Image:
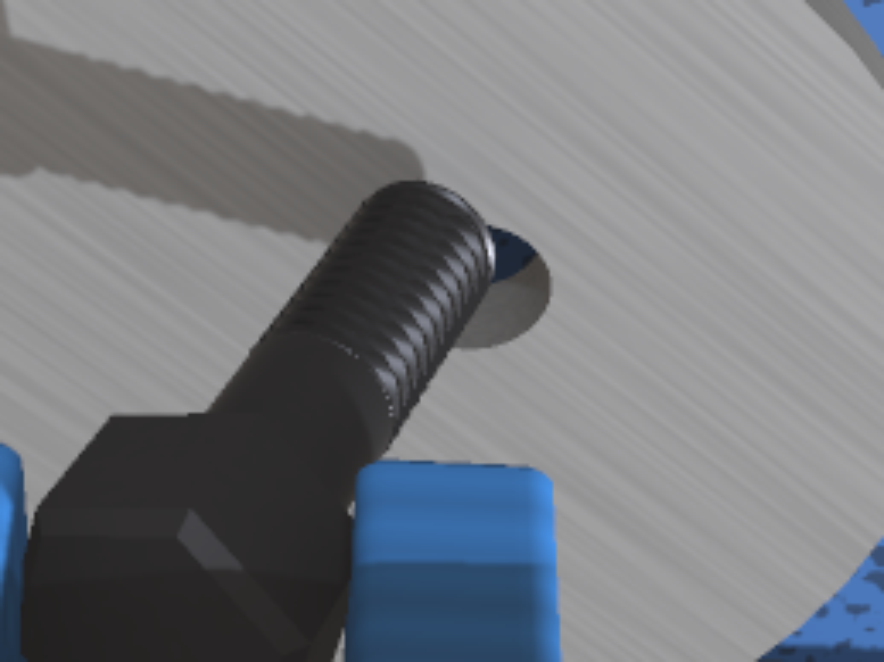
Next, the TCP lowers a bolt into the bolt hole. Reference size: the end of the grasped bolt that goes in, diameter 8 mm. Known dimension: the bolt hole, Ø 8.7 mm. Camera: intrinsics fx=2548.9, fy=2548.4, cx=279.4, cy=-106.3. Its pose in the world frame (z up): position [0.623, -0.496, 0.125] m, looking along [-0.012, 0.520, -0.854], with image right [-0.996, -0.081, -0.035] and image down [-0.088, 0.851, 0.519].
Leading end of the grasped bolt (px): (426, 244)
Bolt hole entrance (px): (470, 287)
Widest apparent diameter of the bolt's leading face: 148 px
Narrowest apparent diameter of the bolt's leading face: 119 px
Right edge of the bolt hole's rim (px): (551, 285)
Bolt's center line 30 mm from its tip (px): (188, 588)
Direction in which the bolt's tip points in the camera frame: [0.38, -0.36, 0.85]
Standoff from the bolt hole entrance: 0.0029 m
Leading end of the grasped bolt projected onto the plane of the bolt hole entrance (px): (425, 209)
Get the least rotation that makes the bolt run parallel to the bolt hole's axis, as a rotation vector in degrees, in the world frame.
[-6, -21, 0]
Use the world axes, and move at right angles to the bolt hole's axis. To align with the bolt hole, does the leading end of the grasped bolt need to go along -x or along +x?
-x
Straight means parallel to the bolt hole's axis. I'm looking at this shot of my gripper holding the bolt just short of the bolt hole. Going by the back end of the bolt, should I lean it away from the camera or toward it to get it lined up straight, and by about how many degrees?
Away from the camera, 9°
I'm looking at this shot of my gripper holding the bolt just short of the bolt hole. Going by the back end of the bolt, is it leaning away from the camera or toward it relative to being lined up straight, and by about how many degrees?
Toward the camera, 9°
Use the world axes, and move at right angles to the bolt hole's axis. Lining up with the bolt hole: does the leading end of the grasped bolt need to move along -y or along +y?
+y
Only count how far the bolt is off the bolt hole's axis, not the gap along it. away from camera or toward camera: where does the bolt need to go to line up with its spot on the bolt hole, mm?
away from camera, 5.4 mm
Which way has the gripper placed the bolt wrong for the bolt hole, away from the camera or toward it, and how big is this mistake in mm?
Toward the camera, 5.4 mm.
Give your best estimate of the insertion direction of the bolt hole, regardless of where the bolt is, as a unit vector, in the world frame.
[0.00, 0.00, -1.00]
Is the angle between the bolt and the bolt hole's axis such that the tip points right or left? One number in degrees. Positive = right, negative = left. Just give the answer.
20
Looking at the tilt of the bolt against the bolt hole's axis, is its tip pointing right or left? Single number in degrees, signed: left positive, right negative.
-20
